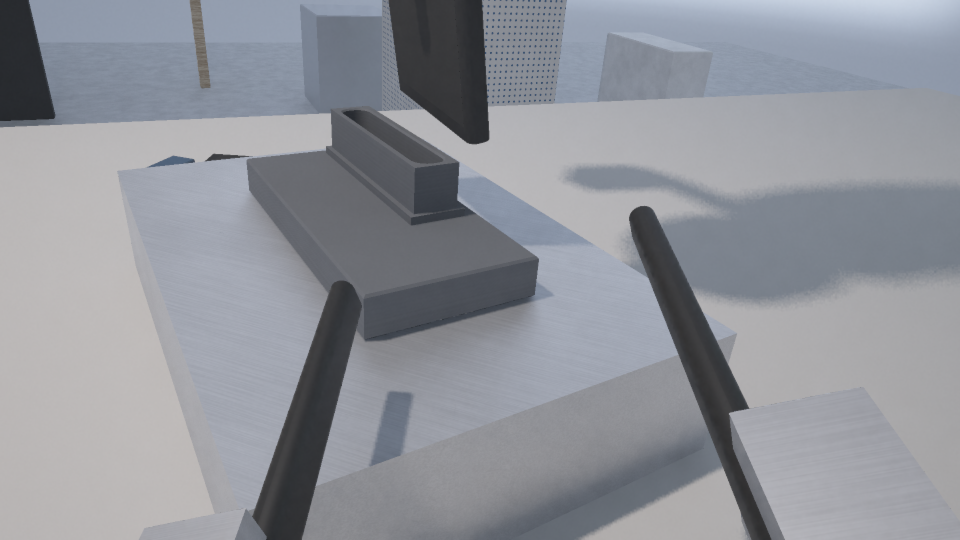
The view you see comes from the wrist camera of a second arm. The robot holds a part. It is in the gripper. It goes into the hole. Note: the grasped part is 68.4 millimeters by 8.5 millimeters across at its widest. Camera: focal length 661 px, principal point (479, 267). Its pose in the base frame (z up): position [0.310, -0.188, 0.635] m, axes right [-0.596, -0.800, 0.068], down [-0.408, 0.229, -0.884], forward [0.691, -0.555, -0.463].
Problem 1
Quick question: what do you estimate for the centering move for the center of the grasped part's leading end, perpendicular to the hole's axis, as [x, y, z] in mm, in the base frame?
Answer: [7.3, 17.9, 0.0]
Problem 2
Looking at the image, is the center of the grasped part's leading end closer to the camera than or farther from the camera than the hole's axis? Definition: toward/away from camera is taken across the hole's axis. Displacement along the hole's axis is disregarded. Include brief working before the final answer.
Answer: Bottom at (440, 111), hole at (388, 132)
Gap along the axis ≈ 8.0 mm
Pushed straight in, it lands at (439, 132)
Its miss has a component of 2.6 px farther from the camera
Scale that way ≈ 0.77 px/mm
Offset = 2.6 / 0.77 = 3.4 mm
=> Farther
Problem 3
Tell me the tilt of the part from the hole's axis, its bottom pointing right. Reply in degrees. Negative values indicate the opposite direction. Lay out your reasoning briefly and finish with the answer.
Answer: Bottom at (440, 111)
30 mm back along its center line: (432, 28)
If it were straight, that would be at (444, 26)
The difference has a component of 11.7 px left
At about 2.87 px/mm, that's 11.7 / 2.87 = 4.1 mm
Its rear end leans asin(4.1 / 30) = 8° that way, so its bottom points right
=> 8
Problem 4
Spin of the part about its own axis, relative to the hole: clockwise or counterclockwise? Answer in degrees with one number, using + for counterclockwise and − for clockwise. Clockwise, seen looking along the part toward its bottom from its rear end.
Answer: -5
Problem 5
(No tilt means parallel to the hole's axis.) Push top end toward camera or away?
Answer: away
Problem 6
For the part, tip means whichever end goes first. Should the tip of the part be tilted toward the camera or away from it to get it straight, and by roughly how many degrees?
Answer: Toward the camera, 6°
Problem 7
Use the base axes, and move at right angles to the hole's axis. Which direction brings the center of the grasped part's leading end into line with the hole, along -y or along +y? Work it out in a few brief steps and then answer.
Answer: Move right ≈ -19.1 mm, along [-0.53, -0.85, 0.00]
Move farther from the camera ≈ -3.3 mm, along [0.85, -0.53, 0.00]
y: -19.1 × -0.85 + -3.3 × -0.53 = 18.0 mm
=> +y
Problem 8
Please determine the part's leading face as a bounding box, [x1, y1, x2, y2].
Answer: [400, 85, 489, 144]
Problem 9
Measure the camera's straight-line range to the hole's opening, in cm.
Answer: 25.2 cm
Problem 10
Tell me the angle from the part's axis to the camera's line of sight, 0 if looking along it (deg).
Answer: 69
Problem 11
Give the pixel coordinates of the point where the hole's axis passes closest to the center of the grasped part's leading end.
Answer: (388, 111)
